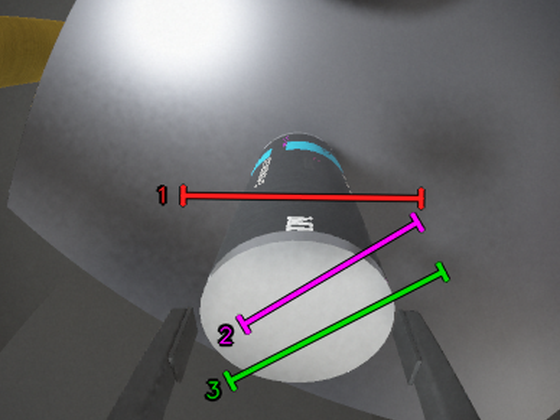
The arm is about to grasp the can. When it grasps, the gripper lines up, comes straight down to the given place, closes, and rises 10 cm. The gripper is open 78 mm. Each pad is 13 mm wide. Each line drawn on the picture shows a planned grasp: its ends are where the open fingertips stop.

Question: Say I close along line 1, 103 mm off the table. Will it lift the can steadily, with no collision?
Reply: No
